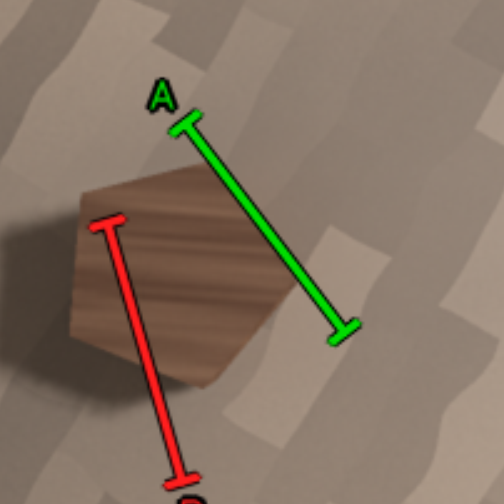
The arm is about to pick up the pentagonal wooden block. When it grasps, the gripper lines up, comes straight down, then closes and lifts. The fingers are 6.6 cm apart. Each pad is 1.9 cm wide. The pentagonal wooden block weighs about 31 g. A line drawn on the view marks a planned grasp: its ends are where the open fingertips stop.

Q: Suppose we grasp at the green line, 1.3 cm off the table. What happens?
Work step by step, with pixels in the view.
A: Open fingertips: [185, 123] and [344, 332]
Way in: clear.
The fingers overlap it by 1.4 cm from their tips.
Width at the pads: 3.8 cm
Once gripped, the pads press on it about 20° from head-on.
Weight: about 31 g
Center of mass: [182, 273], 2.0 cm horizontally from the middle of where it's gripped
The pads can hold that.
Answer: It's held firmly, and lifts cleanly.
